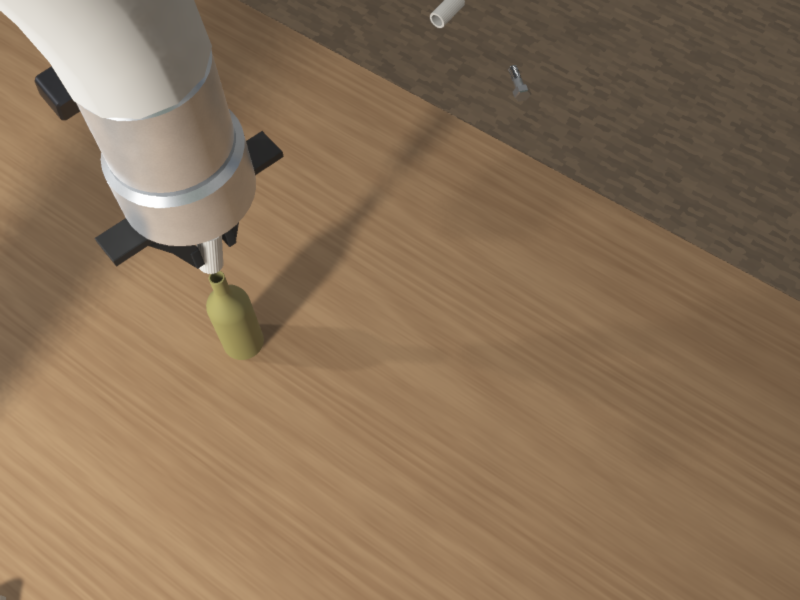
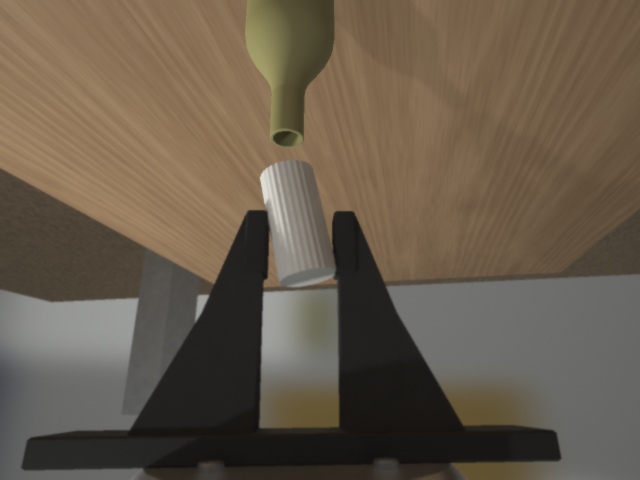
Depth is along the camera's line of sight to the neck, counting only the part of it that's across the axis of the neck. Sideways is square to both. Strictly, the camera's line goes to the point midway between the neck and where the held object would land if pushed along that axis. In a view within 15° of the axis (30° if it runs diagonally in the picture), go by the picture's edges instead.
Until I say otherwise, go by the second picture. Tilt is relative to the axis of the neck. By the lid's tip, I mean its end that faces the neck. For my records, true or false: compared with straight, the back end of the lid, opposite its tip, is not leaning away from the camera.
True
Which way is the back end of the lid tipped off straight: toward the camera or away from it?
The back end is tipped toward the camera.
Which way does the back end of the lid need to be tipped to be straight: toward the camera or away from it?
The back end needs to be tipped away from the camera.
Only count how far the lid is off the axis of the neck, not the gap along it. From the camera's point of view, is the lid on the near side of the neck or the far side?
The near side.
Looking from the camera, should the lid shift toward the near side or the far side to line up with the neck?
Far side
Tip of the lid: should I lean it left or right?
Right.
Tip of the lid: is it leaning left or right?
Left.
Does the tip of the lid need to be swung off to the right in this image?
Yes.
